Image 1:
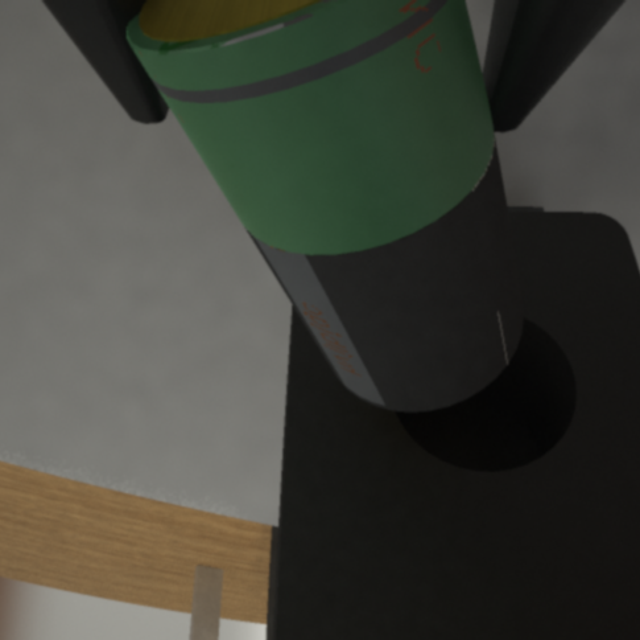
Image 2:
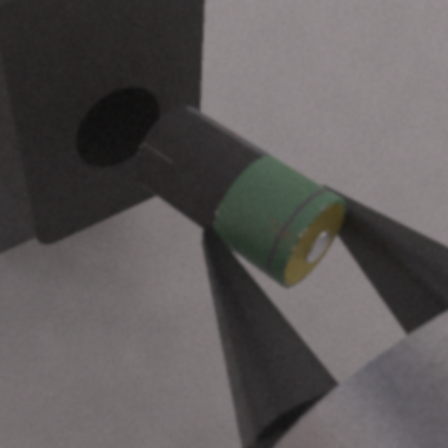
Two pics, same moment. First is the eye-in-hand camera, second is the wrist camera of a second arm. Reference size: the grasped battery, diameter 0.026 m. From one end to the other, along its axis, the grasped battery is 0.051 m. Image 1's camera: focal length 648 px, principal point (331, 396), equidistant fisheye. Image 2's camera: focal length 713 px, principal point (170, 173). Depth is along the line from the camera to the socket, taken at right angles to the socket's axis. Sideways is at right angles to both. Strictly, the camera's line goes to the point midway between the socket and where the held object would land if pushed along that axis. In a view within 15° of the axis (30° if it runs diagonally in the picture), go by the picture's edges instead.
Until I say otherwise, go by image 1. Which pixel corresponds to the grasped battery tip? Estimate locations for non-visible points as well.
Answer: (422, 323)
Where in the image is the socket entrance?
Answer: (484, 383)
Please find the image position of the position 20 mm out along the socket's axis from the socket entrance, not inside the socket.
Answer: (501, 296)
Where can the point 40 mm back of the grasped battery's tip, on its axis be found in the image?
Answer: (319, 56)
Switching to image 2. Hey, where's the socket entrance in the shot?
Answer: (119, 128)
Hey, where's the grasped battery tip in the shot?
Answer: (168, 146)
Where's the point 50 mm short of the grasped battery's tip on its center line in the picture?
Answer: (315, 244)
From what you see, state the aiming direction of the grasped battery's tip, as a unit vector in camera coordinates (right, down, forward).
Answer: [-0.72, -0.50, 0.49]
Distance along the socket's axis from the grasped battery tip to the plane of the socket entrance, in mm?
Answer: 11.4 mm
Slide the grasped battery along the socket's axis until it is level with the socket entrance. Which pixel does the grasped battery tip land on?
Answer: (146, 124)
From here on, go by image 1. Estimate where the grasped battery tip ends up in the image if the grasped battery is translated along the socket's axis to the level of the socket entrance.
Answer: (421, 369)
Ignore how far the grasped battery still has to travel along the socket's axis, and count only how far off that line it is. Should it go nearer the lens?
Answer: Yes
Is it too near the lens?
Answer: No
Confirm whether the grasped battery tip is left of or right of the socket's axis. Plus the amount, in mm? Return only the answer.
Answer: Left, 9.3 mm
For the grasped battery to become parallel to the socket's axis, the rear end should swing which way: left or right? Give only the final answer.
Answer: Right
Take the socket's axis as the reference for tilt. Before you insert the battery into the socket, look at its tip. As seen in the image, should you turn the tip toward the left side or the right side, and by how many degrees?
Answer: The left side, 13 degrees
